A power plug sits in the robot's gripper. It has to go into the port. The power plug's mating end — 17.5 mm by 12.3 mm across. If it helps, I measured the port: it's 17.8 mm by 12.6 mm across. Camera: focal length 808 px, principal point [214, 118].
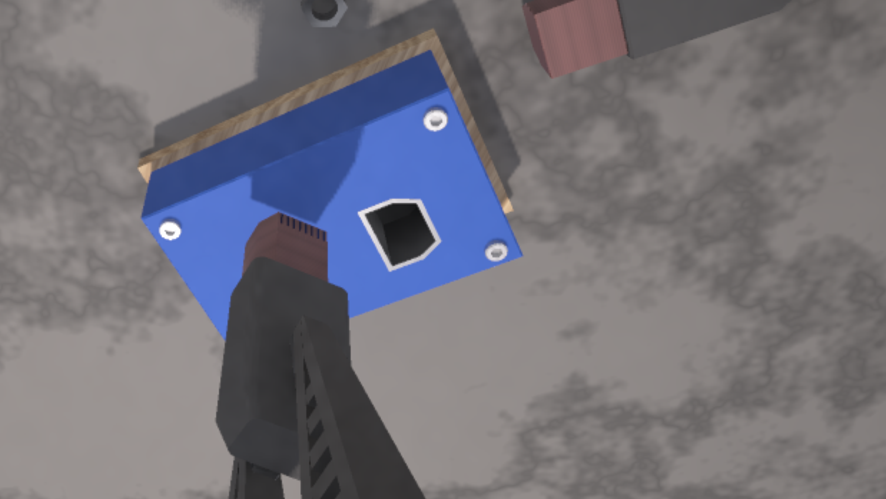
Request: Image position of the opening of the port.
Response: [402, 231]

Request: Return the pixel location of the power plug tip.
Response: [290, 239]

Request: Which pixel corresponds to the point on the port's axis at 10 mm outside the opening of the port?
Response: [408, 257]

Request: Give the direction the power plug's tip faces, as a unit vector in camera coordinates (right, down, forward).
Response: [0.10, -0.53, 0.84]

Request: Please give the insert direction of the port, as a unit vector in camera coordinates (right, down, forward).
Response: [0.05, -0.47, 0.88]

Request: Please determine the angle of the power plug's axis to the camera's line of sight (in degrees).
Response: 40

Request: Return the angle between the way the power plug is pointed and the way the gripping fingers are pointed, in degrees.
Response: 9

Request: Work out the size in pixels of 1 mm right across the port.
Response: 4.2

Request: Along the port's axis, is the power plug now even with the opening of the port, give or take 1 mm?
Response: No

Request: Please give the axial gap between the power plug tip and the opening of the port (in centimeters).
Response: 1.2

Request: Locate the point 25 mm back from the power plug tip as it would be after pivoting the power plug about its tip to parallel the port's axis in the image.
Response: [295, 313]

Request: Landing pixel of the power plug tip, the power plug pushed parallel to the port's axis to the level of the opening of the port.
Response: [289, 210]

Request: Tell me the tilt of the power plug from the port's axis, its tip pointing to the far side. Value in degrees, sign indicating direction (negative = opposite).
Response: -3

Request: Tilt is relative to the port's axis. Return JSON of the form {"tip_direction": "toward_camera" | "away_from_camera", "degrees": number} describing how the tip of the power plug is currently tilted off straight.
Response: {"tip_direction": "toward_camera", "degrees": 3}

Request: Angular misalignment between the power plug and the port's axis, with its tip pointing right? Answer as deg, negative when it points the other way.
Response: 4

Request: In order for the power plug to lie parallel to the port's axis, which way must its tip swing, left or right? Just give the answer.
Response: Left

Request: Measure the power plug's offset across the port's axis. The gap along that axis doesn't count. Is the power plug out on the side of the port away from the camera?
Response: No

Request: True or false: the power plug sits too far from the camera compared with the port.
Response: False

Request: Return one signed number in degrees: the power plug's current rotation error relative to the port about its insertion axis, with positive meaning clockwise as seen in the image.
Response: -38

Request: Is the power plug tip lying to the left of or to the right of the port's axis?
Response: Left

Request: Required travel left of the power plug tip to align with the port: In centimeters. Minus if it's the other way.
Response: -2.6
